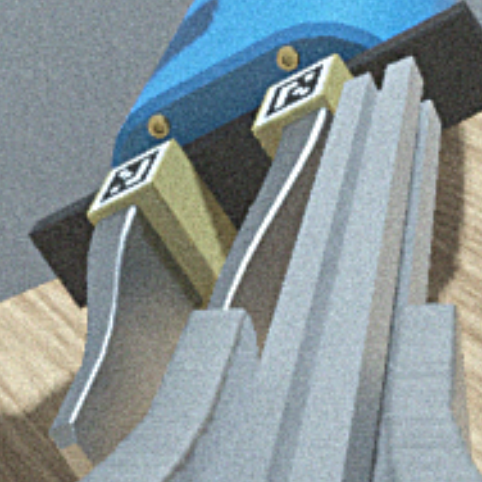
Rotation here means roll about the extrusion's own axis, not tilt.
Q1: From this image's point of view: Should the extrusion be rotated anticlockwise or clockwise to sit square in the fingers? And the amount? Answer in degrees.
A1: clockwise, 18.2 degrees
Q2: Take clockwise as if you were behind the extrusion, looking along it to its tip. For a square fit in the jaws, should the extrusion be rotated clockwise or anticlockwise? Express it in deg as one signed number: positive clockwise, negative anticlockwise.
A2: 18.2
